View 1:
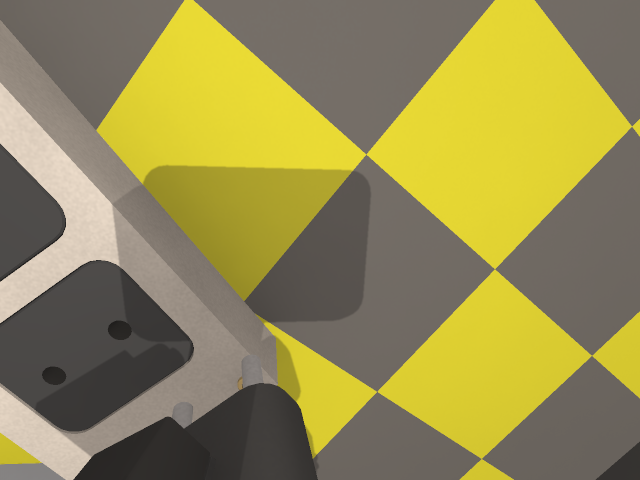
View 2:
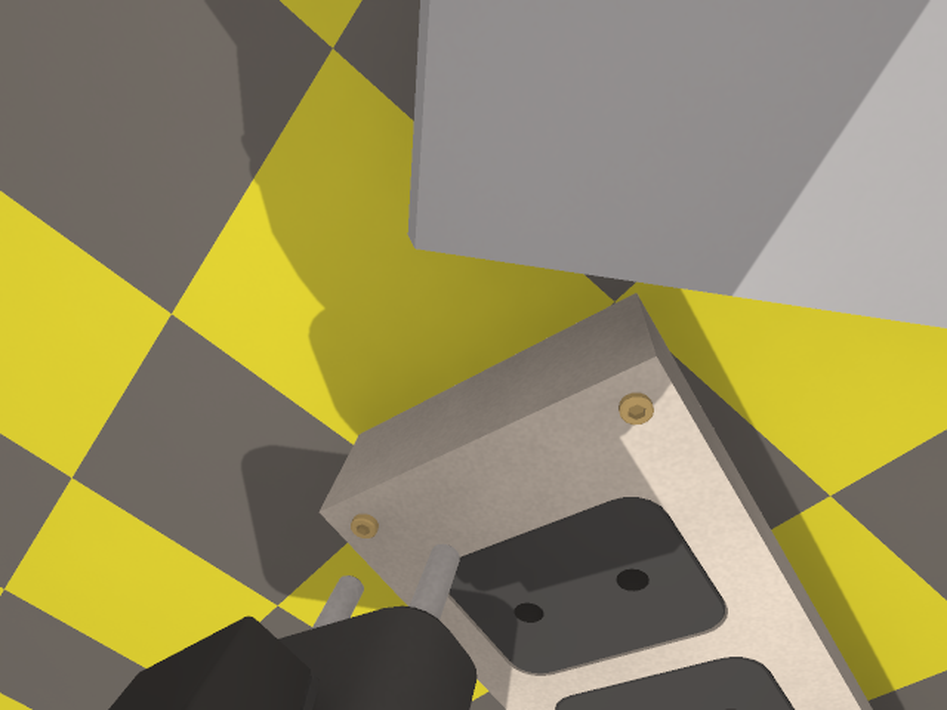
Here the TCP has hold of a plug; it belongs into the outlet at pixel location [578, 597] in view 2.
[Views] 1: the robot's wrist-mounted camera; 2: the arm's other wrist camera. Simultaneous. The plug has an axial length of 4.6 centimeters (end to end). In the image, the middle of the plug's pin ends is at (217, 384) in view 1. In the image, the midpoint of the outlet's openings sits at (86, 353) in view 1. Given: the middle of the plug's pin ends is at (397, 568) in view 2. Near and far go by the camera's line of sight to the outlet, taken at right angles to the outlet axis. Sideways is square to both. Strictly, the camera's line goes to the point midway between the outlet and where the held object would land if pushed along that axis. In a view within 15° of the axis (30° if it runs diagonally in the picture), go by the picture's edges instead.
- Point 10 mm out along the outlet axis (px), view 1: (64, 382)
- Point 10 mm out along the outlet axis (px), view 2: (580, 654)
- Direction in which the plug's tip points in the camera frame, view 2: [0.23, -0.42, 0.88]
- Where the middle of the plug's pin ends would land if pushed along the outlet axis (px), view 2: (404, 545)
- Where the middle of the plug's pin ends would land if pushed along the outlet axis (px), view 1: (219, 371)

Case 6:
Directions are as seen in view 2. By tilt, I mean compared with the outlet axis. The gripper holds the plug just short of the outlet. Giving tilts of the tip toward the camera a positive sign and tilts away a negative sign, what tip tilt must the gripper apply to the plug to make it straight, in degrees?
+2°

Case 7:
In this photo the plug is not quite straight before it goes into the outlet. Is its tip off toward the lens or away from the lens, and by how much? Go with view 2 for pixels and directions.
Away from the lens, 2°

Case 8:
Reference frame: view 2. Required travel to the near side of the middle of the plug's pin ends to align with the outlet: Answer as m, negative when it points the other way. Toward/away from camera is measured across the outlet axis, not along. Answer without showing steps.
-0.0056

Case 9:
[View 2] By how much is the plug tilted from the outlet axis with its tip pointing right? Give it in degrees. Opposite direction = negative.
6

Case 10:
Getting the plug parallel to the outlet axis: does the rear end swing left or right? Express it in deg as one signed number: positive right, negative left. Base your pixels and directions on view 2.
6

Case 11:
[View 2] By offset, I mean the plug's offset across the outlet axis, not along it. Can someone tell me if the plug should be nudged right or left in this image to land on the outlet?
It should be nudged right.

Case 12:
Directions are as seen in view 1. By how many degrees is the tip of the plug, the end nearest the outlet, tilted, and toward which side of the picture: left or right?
6° to the left

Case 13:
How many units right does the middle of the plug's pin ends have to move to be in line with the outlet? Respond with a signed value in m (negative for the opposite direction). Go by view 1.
-0.0291

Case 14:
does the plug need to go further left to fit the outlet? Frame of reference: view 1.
yes
